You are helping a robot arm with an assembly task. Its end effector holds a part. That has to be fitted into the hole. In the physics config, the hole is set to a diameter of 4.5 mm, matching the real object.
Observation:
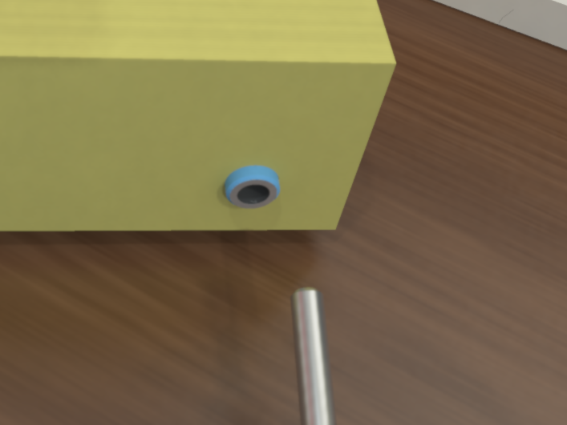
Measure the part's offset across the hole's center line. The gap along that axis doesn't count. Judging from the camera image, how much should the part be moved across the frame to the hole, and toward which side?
4.7 mm toward the left
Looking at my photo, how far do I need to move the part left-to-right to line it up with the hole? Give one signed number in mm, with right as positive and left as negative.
-4.7 mm
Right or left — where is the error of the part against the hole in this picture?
Right
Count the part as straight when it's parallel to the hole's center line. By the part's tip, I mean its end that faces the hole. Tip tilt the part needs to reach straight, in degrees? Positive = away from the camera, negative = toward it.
+10°
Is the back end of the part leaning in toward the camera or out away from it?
away
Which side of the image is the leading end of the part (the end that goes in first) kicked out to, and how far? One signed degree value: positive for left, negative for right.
-4°
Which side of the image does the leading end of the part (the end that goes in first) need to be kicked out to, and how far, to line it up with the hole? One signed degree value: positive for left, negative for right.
4°
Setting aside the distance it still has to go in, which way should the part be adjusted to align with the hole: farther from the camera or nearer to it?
Farther
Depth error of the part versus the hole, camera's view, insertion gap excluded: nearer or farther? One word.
nearer
